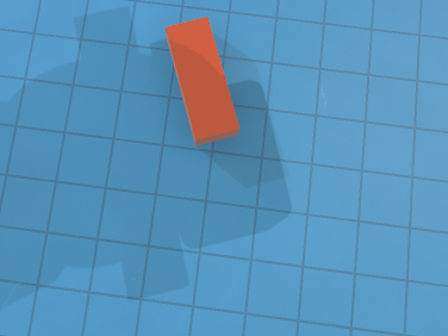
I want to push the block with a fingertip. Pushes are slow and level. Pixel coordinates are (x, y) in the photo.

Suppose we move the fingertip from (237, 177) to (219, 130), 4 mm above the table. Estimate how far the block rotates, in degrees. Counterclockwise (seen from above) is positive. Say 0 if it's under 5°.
0

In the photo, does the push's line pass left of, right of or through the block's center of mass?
Through it

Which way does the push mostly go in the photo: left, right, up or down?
up
